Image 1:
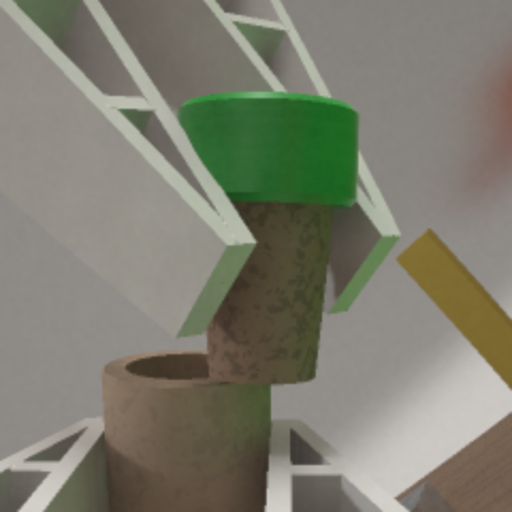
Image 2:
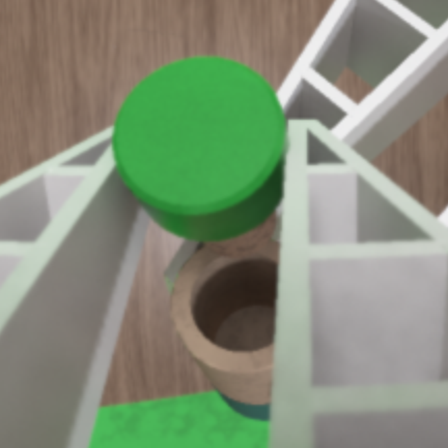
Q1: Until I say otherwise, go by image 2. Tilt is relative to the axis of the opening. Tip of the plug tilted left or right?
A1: Right

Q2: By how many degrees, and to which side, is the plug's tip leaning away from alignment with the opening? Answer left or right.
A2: 4.0 degrees, right

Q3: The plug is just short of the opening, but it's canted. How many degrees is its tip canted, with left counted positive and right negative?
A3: -4.0°

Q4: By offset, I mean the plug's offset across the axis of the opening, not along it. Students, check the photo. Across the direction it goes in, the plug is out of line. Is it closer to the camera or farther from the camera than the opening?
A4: Farther

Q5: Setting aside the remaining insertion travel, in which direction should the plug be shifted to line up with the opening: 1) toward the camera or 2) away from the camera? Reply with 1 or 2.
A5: 1

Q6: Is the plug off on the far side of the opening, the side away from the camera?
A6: Yes
